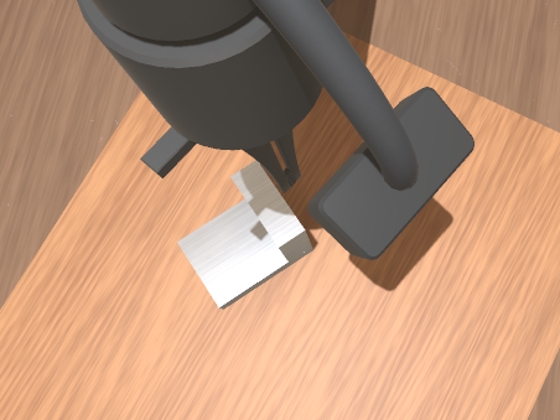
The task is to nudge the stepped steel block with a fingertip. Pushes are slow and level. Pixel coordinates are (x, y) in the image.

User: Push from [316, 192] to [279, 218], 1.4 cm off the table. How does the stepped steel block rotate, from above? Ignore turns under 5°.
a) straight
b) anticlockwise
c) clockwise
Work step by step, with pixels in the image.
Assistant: In the image, it goes mostly left.
The center of mass is at [258, 230].
The push's line passes through the center of mass.
Pushing left, through the center of mass, slides it with almost no turn.
Answer: a
